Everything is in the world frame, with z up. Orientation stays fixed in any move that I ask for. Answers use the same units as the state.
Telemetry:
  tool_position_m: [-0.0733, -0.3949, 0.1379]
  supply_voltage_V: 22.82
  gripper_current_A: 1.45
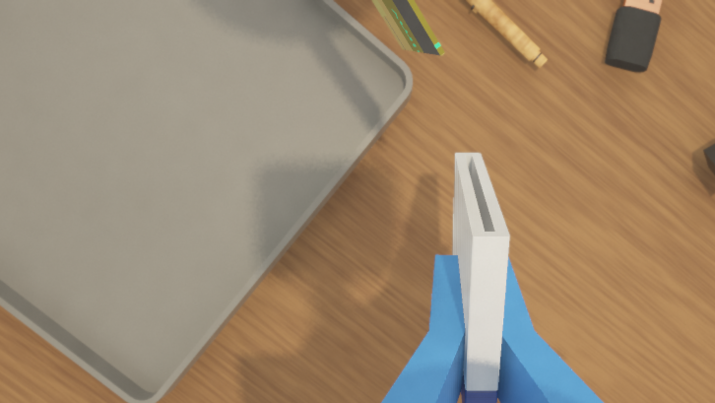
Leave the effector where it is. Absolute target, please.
[-0.0733, -0.3949, 0.1379]
